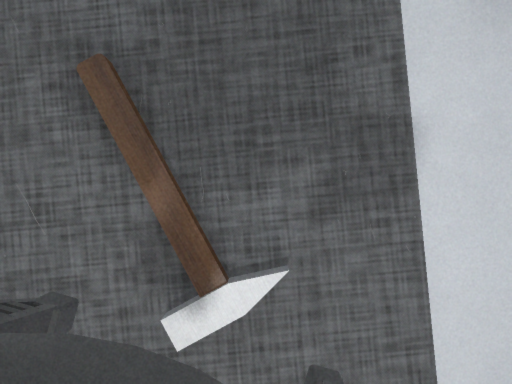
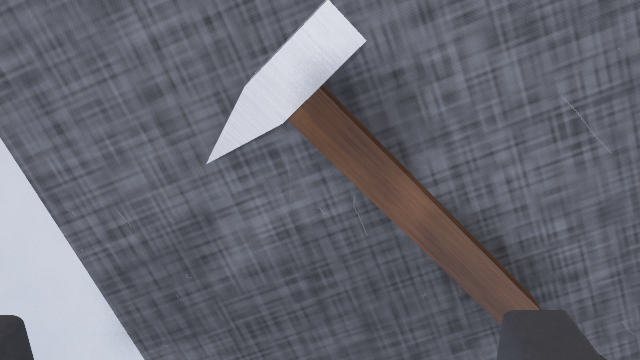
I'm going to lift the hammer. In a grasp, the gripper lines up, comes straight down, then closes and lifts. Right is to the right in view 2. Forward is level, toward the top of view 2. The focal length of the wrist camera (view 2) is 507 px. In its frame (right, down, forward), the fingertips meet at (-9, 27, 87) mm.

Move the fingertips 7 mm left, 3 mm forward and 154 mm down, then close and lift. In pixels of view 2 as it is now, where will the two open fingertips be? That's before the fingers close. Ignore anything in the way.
(194, 111) and (370, 109)

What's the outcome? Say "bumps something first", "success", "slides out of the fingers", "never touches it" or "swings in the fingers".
success

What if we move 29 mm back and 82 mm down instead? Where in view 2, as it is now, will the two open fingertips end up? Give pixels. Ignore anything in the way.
(175, 252) and (408, 250)

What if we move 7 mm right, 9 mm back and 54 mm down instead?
(164, 240) and (454, 237)
